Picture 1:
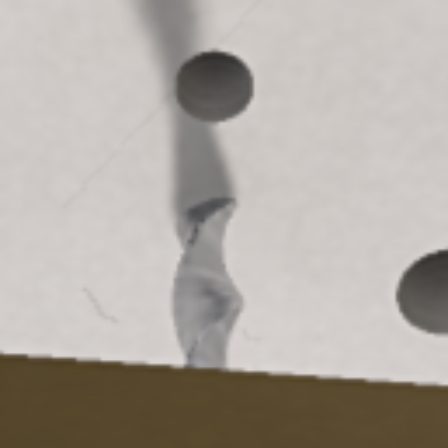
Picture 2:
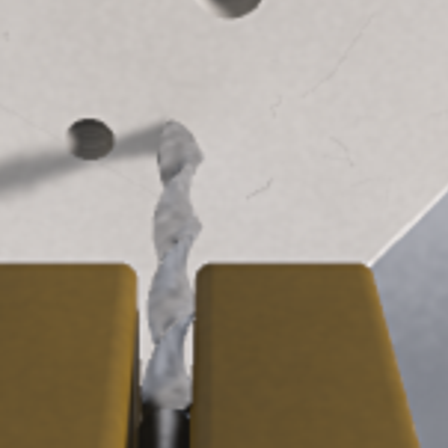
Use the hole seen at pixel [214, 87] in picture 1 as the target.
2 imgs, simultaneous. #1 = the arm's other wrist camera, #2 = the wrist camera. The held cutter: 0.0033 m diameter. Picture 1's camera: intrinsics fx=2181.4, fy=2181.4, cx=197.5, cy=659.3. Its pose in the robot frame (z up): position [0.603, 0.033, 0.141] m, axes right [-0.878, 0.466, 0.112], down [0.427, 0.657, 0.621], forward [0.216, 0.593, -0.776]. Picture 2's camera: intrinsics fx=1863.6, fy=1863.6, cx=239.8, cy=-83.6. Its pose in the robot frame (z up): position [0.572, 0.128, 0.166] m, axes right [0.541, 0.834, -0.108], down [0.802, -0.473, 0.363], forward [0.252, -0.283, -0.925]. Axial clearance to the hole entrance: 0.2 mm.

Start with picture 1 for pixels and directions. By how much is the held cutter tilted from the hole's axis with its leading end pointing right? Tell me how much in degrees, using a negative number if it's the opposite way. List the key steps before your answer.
Leading end at [206, 216]
10 mm back along its center line: [210, 344]
If it were straight, that would be at [210, 344]
The difference has a component of 0.0 px right
At about 23.11 px/mm, that's 0.0 / 23.11 = 0.0 mm
Its rear end leans asin(0.0 / 10) = 0° that way
Final answer: 0
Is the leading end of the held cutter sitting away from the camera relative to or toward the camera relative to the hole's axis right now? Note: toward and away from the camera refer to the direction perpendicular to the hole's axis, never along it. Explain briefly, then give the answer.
Picture 1: leading end at [206, 216], hole at [214, 87]
Picture 2: leading end at [182, 137], hole at [89, 139]
Let g be the gap along the axis, d the offset away from picture 1's camera, and s the offset to the right in picture 1
s ≈ -0.6 mm
In picture 1 it looks 5.8 mm out along the axis: 0.5 g + 0.87 d + 0.01 s = 5.8
In picture 2 it looks -1.0 mm out along the axis: 0.55 g - 0.23 d - 0.8 s = -1.0
Solving: g = 0.1 mm, d = 6.6 mm
Final answer: away
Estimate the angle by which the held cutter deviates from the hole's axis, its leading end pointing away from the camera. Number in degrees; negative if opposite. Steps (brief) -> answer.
If it were straight, the held cutter would be seen about 33° from end-on
It's seen about 33° from end-on
Its rear end leans 33 - 33 = 0°
Final answer: 0
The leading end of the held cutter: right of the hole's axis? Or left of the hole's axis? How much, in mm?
left, 0.6 mm
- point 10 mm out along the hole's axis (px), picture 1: [219, 211]
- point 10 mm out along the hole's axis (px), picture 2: [78, 222]
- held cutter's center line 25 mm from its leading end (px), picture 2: [170, 370]
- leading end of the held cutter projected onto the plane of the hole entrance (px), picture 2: [182, 136]
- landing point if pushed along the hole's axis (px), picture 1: [206, 214]
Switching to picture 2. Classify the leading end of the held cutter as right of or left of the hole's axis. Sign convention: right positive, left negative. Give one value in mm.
6.5
